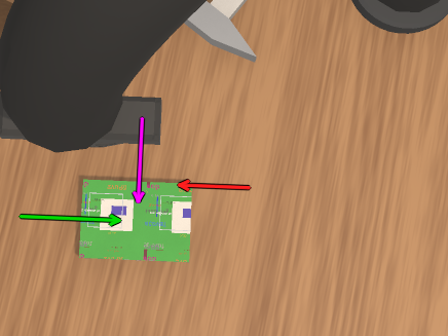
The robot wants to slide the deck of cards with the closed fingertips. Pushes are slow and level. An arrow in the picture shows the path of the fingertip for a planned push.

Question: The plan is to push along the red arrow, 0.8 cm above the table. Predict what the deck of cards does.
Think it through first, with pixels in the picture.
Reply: The push goes from (248, 187) to (179, 184).
In the picture, it goes mostly left.
The center of mass is at (136, 221).
The push's line passes above the center of mass.
Pushing left, above the center of mass, turns it counterclockwise.
Answer: It slides, and turns counterclockwise by about 10° (seen from above).
